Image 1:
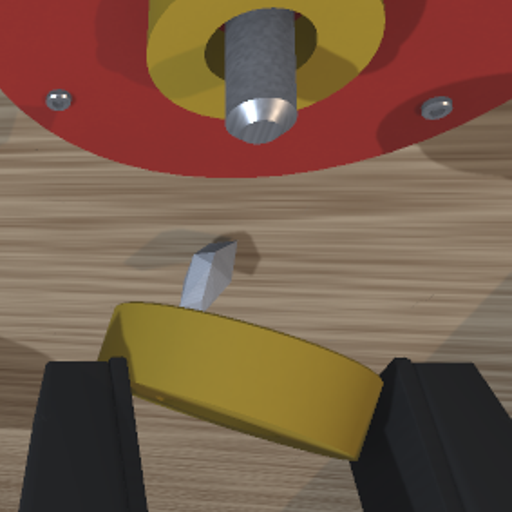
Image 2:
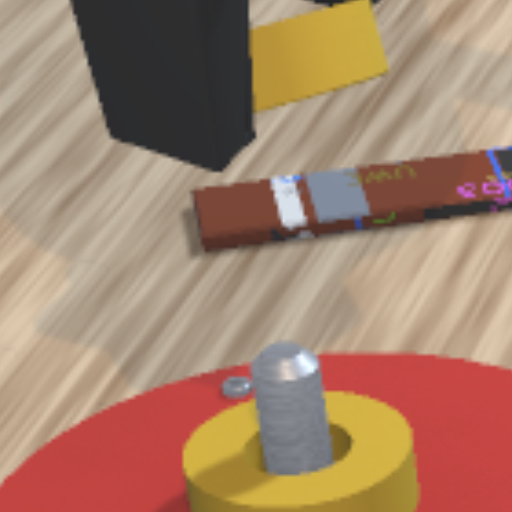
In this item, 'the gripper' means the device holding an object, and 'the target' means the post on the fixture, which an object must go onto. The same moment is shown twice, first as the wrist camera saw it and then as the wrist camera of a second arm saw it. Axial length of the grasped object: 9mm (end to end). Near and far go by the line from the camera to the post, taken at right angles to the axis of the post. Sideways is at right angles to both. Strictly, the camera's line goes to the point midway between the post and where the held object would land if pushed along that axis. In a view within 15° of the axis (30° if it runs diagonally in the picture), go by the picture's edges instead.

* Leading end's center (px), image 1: (241, 344)
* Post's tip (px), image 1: (260, 132)
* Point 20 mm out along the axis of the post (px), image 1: (262, 262)
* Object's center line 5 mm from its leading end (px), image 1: (228, 384)
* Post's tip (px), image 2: (282, 351)
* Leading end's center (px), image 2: (269, 105)
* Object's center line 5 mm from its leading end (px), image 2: (257, 64)
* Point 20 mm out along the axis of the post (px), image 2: (260, 208)
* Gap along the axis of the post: 32 mm
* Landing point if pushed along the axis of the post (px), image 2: (305, 341)
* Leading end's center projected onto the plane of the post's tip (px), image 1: (240, 122)

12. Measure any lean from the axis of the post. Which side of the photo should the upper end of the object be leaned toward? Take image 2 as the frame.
The right.

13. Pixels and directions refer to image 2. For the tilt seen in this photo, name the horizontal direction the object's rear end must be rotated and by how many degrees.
Right, 9°

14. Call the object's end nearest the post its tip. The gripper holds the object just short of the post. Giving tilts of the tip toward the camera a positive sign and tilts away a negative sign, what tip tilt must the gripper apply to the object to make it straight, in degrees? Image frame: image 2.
-20°

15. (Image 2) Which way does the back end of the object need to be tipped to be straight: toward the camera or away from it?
The back end needs to be tipped toward the camera.

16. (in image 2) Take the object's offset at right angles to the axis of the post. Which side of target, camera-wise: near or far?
Far.

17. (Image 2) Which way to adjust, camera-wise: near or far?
Near.
